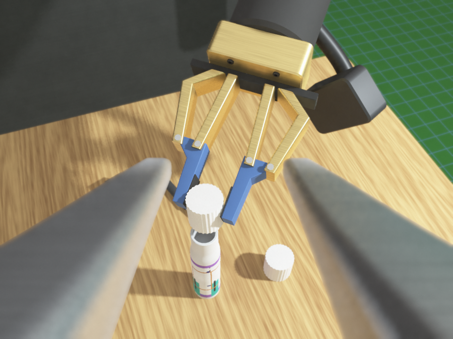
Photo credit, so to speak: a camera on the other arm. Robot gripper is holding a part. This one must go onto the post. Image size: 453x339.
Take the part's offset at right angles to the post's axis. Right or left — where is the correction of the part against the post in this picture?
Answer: Left
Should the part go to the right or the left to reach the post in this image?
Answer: The left
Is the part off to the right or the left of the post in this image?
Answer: The right
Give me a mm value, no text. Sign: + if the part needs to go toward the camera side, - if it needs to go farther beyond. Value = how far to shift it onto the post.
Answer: 4
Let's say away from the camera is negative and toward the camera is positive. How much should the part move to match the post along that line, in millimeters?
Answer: +4 mm
